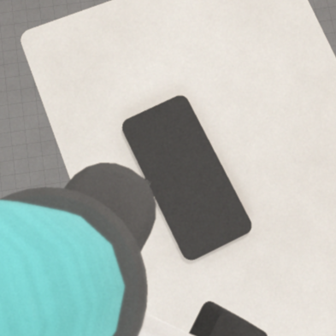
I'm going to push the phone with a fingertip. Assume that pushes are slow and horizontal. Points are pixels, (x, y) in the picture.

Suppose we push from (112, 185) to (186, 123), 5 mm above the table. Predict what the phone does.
It slides, and turns clockwise by about 45° (seen from above).
